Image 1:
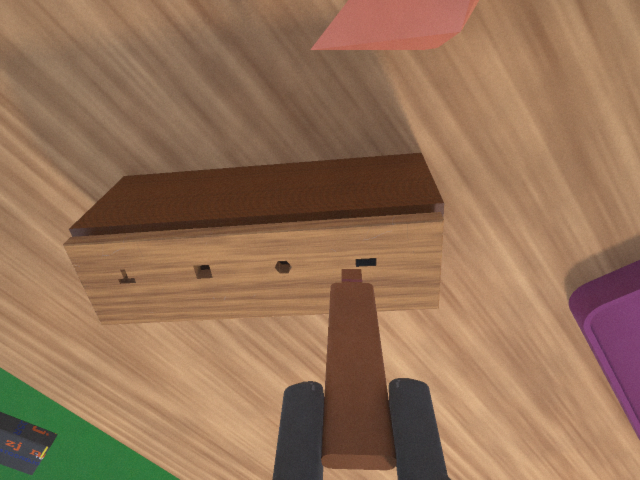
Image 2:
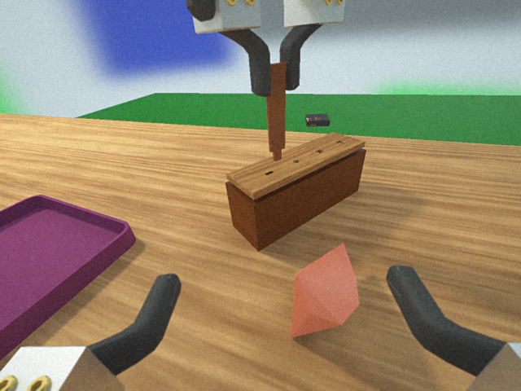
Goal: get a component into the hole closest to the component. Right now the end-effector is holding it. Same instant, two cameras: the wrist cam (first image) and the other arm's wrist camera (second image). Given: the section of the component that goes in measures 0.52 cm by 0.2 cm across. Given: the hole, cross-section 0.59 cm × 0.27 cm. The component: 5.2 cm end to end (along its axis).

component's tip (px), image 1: (351, 271)
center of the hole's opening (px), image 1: (366, 262)
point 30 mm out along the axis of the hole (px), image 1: (372, 338)
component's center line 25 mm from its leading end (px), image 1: (354, 340)
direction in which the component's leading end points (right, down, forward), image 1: [0.04, -0.52, 0.85]
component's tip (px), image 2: (277, 160)
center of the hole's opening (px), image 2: (269, 173)
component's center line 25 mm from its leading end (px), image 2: (276, 119)
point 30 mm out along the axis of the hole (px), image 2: (266, 127)
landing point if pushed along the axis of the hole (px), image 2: (277, 172)
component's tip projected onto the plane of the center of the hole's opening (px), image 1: (350, 252)
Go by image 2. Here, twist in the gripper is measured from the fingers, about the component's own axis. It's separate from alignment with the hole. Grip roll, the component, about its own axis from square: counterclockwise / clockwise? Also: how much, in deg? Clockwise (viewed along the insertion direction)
5.0° clockwise
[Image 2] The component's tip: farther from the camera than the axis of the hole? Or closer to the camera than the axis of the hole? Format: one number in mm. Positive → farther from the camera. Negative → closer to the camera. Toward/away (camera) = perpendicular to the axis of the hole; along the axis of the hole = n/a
-0.3
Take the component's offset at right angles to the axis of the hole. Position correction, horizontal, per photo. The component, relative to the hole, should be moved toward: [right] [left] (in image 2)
Left
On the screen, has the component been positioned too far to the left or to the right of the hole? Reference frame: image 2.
It has been positioned too far to the right.
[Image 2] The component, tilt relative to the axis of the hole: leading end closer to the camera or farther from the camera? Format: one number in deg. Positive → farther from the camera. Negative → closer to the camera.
0.2
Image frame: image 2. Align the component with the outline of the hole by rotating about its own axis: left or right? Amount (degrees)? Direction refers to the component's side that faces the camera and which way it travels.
5.0° right
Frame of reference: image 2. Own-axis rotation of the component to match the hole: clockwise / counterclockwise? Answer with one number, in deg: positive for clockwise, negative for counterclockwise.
-5.0
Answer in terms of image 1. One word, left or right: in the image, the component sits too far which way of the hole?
left
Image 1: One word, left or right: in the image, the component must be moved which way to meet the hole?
right
